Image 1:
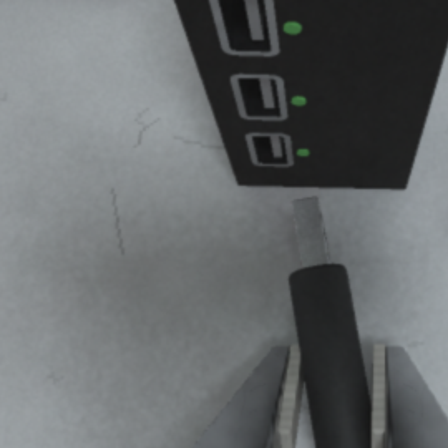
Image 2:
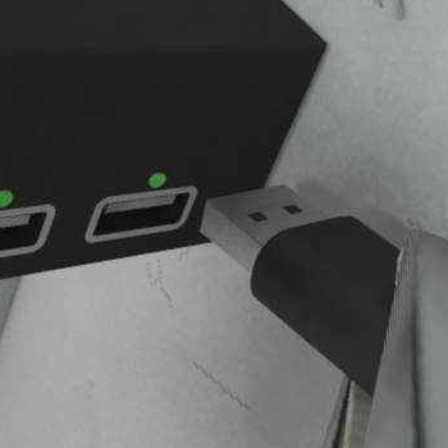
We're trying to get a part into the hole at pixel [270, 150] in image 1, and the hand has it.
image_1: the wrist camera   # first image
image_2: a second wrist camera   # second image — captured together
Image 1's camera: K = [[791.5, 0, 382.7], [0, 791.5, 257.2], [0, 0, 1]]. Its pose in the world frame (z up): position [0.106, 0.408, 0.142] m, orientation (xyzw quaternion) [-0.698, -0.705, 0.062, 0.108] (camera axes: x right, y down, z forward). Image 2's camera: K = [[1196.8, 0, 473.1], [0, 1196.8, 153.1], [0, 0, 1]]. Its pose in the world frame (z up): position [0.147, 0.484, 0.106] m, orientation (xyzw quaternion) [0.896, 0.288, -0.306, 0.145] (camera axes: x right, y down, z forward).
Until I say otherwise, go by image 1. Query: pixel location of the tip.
[307, 208]
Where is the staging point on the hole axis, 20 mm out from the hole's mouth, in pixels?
[266, 269]
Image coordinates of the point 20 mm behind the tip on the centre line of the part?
[326, 322]
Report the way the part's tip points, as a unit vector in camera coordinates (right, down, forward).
[-0.18, -0.95, 0.24]
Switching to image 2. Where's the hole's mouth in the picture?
[142, 213]
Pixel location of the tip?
[242, 206]
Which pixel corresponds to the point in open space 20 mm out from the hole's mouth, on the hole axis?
[233, 323]
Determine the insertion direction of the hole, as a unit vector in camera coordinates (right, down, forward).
[-0.65, -0.60, 0.46]
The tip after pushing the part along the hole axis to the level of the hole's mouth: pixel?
[209, 168]
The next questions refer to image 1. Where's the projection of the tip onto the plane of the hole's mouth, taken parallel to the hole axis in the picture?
[308, 167]
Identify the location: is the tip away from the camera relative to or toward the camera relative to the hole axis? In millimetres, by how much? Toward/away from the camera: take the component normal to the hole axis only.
7.2 mm away
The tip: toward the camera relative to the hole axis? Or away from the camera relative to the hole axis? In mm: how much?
7.2 mm away
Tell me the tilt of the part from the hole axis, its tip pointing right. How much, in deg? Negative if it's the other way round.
-11
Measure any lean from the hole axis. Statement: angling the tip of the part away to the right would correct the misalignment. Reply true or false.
true
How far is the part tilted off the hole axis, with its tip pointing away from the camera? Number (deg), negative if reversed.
1
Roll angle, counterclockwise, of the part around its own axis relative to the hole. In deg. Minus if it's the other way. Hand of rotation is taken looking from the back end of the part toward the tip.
4
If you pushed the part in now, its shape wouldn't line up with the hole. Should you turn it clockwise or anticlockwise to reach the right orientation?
Turn it clockwise.
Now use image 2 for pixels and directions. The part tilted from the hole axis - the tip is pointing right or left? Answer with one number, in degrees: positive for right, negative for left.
-7
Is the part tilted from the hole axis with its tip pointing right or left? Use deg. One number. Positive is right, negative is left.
-7
